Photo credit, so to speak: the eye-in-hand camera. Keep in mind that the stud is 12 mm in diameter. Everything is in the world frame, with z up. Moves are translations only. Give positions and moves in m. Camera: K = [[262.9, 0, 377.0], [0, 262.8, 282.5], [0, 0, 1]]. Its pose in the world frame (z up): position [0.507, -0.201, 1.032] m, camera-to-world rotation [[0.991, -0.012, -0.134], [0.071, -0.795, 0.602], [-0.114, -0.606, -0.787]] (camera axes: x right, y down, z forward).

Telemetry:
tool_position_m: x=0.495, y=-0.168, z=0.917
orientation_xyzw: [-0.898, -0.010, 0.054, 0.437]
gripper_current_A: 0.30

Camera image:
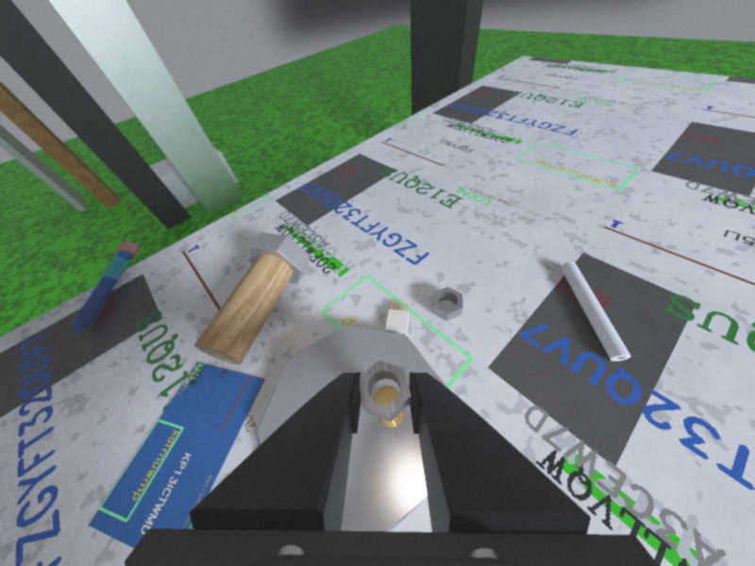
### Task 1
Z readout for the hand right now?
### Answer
0.917 m
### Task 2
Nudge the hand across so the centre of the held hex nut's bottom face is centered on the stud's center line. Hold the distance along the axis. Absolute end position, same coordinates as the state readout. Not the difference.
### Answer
x=0.495, y=-0.170, z=0.917
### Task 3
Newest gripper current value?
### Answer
0.30 A
